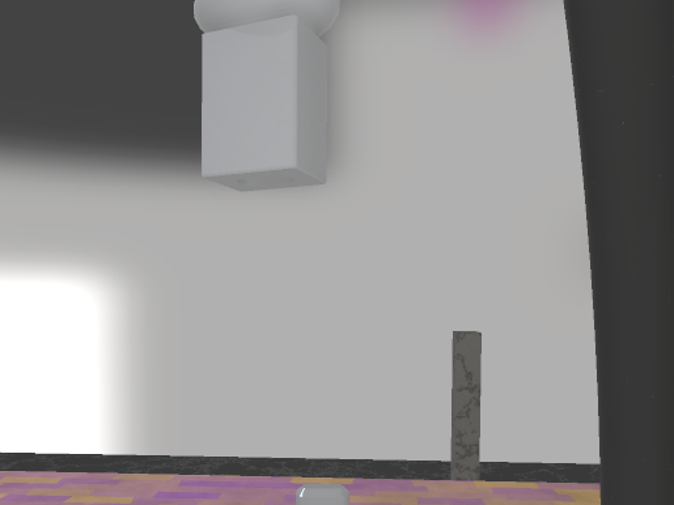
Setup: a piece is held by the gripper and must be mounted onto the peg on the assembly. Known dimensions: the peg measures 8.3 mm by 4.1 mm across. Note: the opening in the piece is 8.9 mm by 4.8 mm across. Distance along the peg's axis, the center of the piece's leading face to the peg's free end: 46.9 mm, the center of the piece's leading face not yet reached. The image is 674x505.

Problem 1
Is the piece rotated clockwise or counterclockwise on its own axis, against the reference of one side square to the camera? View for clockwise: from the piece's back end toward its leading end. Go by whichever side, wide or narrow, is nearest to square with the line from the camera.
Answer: clockwise
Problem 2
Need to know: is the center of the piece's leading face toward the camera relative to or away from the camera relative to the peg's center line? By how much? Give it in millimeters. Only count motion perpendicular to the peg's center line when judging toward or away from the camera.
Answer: away, 1.3 mm
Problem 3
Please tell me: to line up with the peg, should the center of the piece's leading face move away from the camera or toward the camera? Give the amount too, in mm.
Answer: toward, 1.3 mm
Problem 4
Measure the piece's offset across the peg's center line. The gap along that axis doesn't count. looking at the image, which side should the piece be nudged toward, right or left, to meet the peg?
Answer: right
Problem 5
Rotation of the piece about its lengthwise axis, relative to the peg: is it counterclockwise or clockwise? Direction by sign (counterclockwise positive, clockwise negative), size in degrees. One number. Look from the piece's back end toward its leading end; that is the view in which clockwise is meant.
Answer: -23
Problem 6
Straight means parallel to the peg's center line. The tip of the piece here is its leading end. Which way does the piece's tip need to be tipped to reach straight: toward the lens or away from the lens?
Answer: Away from the lens, by 4°.
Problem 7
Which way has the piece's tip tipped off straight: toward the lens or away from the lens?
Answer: Toward the lens, by 4°.
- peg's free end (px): (322, 486)
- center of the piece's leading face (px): (265, 180)
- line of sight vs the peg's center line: 71 degrees
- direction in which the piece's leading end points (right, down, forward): [0.00, 1.00, 0.01]
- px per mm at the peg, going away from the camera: 2.1
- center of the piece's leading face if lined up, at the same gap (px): (322, 179)
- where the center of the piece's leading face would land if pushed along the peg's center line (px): (267, 484)
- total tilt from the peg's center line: 4 degrees
